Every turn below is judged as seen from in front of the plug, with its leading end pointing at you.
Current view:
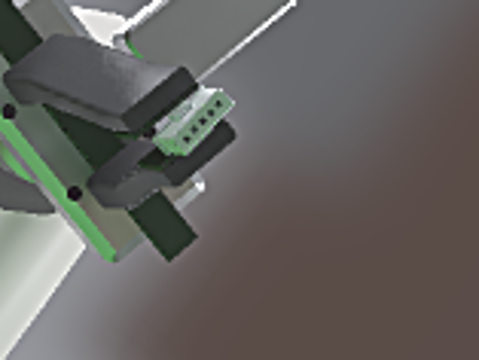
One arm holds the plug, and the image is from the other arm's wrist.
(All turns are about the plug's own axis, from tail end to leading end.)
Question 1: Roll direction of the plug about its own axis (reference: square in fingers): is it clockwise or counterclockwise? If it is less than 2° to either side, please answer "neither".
counterclockwise
